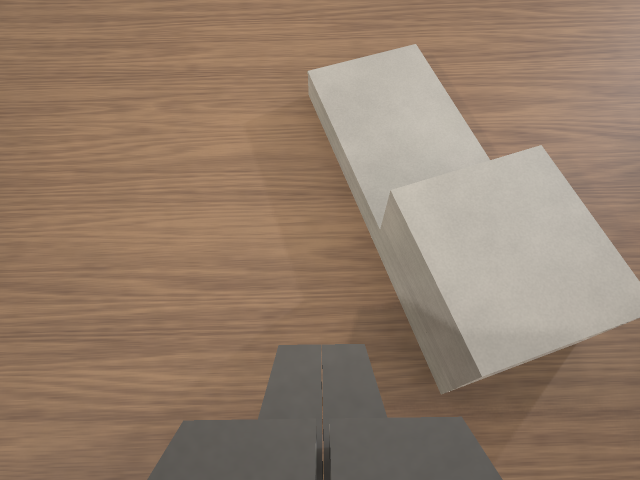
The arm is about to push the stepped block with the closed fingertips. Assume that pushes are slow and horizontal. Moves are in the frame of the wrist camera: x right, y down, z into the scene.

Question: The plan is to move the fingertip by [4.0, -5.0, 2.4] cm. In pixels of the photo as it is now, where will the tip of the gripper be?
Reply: [433, 217]

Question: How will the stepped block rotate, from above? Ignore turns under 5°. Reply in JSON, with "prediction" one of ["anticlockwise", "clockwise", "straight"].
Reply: {"prediction": "straight"}
